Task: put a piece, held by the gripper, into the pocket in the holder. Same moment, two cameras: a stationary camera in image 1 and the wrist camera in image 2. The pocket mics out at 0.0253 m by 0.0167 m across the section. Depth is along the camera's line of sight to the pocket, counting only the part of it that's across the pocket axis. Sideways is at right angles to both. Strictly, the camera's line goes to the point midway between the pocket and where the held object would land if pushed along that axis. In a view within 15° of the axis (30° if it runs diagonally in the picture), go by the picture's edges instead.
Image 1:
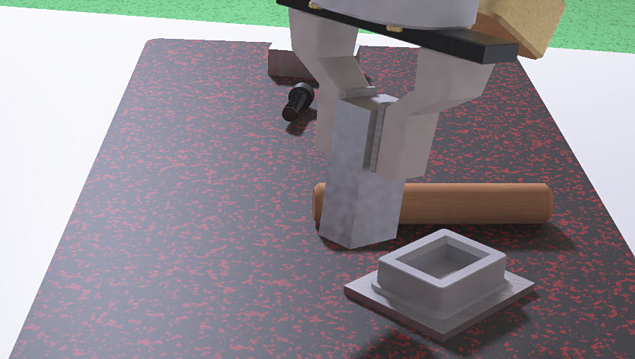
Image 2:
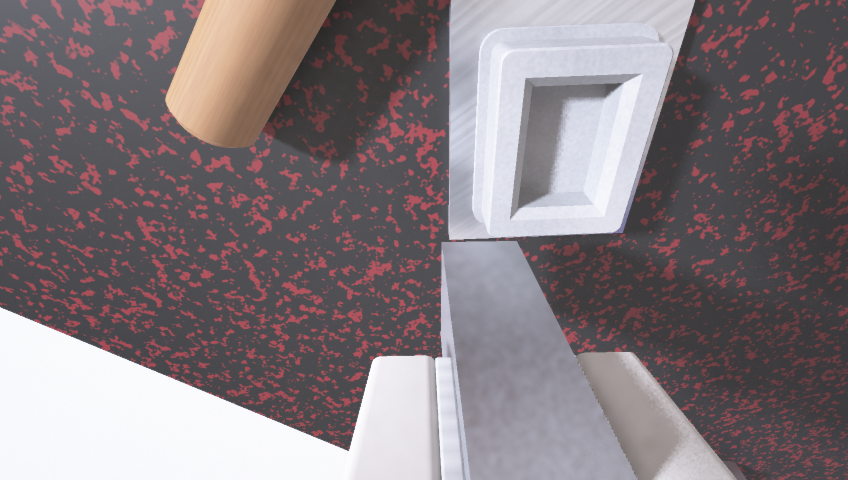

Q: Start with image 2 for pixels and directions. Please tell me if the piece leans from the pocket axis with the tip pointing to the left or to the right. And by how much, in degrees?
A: Left, 3°
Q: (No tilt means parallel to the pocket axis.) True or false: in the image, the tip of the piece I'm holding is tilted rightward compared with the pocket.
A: False
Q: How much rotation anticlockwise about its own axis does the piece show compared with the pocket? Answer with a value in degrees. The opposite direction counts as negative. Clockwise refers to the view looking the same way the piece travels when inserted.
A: -1
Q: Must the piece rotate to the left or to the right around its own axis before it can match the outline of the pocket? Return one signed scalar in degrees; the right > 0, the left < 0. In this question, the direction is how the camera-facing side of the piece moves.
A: -1
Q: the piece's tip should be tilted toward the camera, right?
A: yes
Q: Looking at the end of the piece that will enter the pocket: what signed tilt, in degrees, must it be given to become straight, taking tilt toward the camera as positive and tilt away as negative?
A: 7°
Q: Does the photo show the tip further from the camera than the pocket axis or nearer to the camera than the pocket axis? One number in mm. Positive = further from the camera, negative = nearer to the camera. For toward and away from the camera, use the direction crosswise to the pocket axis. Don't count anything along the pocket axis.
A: 15.8
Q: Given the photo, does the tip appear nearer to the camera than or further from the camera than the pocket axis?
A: Further
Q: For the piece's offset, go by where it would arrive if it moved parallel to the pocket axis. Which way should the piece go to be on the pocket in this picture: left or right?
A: right
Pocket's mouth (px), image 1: (443, 256)
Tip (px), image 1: (357, 236)
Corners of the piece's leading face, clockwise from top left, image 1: (318, 234), (364, 224), (395, 238), (349, 249)
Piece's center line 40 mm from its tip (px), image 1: (374, 125)
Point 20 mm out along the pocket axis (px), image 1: (448, 205)
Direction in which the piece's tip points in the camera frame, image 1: [-0.13, 0.95, 0.30]
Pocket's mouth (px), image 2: (569, 155)
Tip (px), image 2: (476, 290)
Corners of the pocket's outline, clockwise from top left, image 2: (535, 89), (629, 85), (597, 209), (519, 212)
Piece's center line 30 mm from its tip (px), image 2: (504, 408)
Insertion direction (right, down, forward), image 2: [-0.02, -0.57, 0.82]
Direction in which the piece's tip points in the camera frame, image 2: [-0.01, -0.45, 0.89]
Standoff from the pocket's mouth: 9.5 mm
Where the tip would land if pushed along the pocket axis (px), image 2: (470, 263)
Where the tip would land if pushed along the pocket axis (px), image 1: (355, 260)
